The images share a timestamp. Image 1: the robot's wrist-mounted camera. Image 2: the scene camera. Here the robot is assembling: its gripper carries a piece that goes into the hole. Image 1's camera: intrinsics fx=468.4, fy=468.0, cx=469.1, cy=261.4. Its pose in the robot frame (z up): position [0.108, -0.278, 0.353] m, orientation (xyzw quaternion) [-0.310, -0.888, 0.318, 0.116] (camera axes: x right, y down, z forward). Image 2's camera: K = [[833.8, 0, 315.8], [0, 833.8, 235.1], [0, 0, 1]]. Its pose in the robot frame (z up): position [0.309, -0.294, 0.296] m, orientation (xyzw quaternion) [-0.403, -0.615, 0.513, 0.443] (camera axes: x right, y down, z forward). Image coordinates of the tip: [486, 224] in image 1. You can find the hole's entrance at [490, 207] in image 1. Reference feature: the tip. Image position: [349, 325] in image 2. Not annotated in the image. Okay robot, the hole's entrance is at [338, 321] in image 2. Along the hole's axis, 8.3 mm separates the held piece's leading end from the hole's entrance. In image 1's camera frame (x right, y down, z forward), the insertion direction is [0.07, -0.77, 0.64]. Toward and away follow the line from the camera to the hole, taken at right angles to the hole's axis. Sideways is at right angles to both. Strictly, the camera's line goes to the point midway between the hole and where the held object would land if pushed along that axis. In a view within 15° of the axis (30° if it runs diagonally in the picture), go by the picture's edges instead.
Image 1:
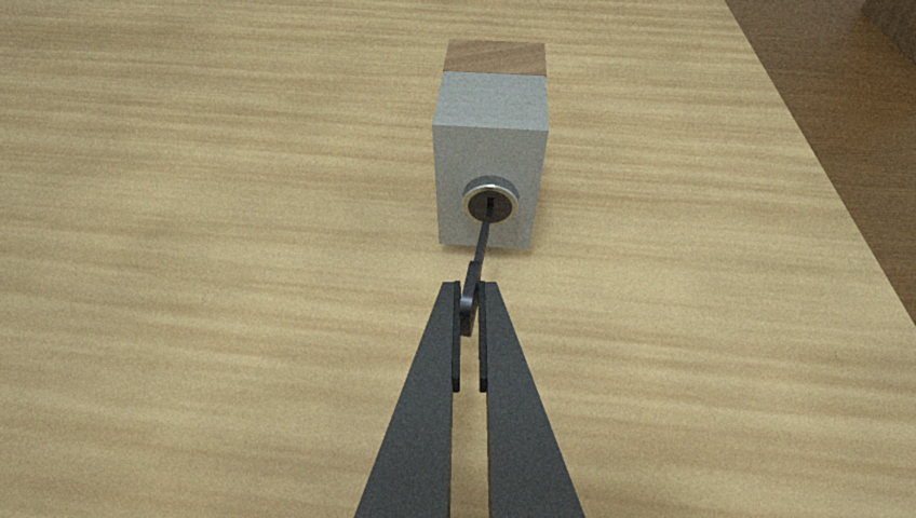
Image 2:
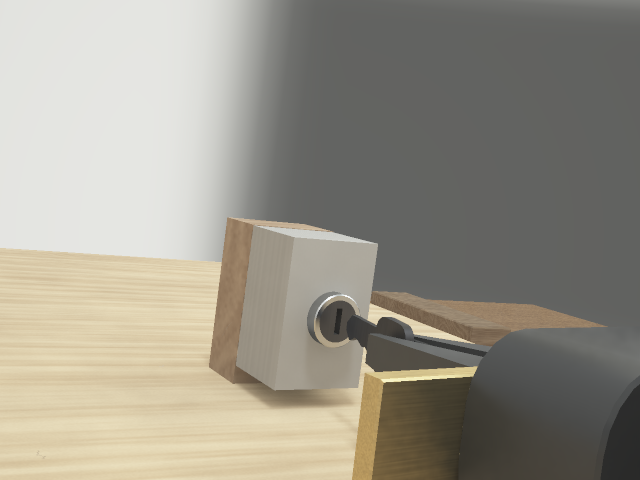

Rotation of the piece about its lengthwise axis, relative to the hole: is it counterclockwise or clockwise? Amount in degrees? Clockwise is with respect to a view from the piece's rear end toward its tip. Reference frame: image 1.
Counterclockwise, 1°
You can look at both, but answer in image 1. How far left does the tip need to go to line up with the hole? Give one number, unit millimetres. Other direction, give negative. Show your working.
Tip at [486, 224], hole at [490, 207]
Gap along the axis ≈ 8.3 mm
Pushed straight in, it lands at [487, 206]
Its miss has a component of 2.2 px left
Scale that way ≈ 2.99 px/mm
Offset = 2.2 / 2.99 = 0.7 mm
Answer: -0.7
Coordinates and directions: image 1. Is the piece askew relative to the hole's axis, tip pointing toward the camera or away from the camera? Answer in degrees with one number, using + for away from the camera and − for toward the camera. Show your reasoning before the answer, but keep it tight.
If it were straight, the piece would be seen about 46° from end-on
It's seen about 47° from end-on
Its rear end leans 47 - 46 = 1° away from the camera, so its tip points toward the camera
Answer: -1
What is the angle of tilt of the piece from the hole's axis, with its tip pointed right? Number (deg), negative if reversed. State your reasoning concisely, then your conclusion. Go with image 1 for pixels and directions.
Tip at [486, 224]
30 mm back along its center line: [470, 300]
If it were straight, that would be at [481, 300]
The difference has a component of 10.8 px left
At about 3.54 px/mm, that's 10.8 / 3.54 = 3.1 mm
Its rear end leans asin(3.1 / 30) = 6° that way, so its tip points right
Answer: 6
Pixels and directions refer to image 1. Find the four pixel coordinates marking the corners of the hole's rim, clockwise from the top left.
[487, 196], [494, 197], [492, 217], [486, 216]
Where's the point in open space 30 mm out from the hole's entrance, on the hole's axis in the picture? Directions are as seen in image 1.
[485, 278]
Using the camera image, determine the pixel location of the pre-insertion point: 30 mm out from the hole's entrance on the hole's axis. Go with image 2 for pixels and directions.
[387, 342]
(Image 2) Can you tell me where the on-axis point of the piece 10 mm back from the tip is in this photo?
[362, 333]
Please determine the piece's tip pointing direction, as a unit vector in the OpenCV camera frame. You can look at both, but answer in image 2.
[-0.41, -0.15, 0.90]
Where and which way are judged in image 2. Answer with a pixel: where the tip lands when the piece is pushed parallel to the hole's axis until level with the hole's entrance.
[336, 320]
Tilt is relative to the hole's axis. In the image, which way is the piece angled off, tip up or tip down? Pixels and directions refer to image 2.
Tip up
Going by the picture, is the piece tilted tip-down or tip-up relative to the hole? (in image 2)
tip-up
